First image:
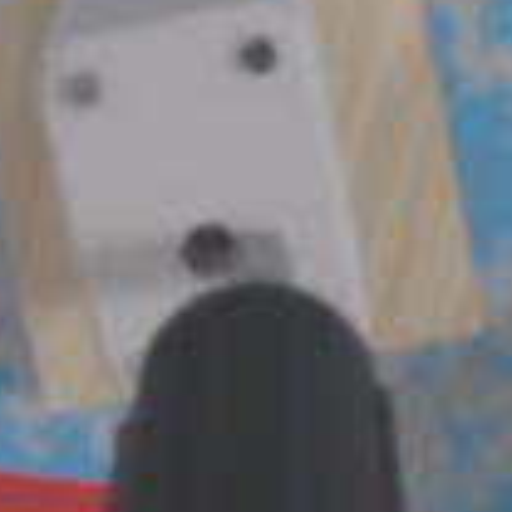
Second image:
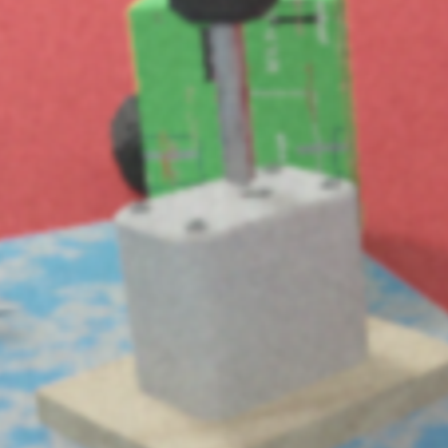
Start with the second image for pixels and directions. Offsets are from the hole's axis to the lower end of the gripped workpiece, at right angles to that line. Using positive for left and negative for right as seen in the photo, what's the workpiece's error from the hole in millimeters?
+2.6 mm
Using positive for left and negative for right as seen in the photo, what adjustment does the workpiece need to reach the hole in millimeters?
-2.6 mm
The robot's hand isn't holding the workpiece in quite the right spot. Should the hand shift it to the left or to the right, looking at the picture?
It should shift it to the right.
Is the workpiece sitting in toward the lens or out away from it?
out
